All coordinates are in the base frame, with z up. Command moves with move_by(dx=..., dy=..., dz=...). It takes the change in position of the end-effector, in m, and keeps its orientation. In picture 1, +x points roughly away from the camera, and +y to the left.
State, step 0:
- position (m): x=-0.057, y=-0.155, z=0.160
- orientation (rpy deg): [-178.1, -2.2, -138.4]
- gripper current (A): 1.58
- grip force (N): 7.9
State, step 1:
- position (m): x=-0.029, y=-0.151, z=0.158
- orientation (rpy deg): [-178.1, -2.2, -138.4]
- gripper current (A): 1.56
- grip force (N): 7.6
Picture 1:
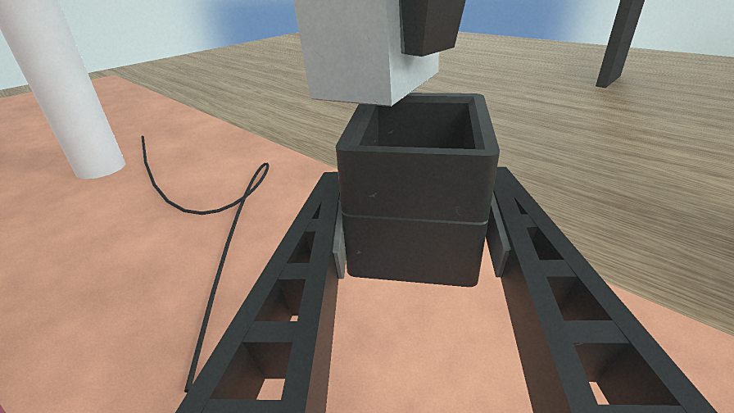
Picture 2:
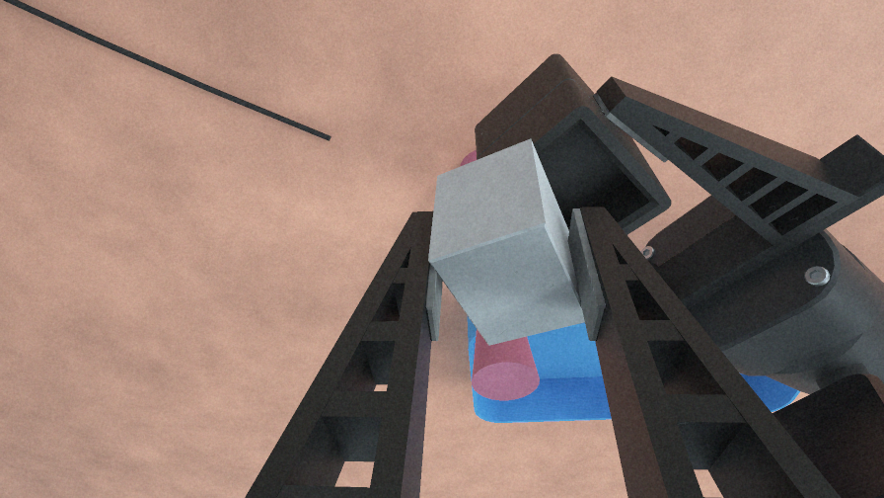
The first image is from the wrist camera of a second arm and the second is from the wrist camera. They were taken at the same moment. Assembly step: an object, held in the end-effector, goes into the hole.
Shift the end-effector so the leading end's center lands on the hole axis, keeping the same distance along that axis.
move_by(dx=-0.011, dy=-0.008, dz=0.000)
